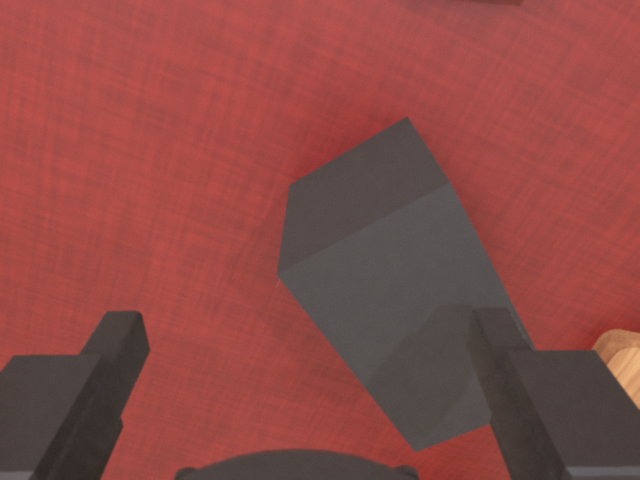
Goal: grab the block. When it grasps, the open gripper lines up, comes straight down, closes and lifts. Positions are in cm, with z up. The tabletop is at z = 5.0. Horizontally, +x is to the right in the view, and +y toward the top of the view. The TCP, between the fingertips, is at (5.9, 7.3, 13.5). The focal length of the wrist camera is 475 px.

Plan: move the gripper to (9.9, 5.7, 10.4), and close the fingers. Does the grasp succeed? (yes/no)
yes

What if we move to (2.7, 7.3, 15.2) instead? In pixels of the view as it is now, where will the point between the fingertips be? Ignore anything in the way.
(183, 371)

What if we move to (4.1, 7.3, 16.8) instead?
(226, 424)

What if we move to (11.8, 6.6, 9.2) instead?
(468, 269)

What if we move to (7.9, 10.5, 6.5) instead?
(363, 146)

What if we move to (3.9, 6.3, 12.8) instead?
(245, 339)

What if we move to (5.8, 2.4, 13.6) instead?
(307, 447)

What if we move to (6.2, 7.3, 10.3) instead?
(318, 270)
